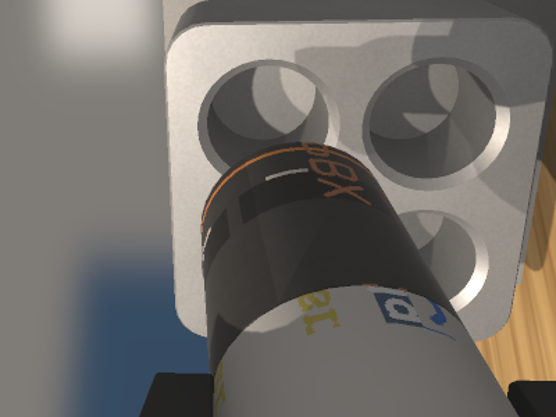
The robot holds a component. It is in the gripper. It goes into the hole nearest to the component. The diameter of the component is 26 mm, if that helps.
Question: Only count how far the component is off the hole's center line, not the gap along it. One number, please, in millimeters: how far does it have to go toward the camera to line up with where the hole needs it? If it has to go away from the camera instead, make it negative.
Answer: -4 mm

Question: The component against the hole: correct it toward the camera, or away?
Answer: away

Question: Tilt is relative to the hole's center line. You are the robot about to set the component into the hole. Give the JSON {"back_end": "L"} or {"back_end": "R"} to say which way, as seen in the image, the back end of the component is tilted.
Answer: {"back_end": "R"}

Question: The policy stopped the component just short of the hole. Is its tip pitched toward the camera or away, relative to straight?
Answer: Its tip is pitched toward the camera.

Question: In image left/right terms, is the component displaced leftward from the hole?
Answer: No
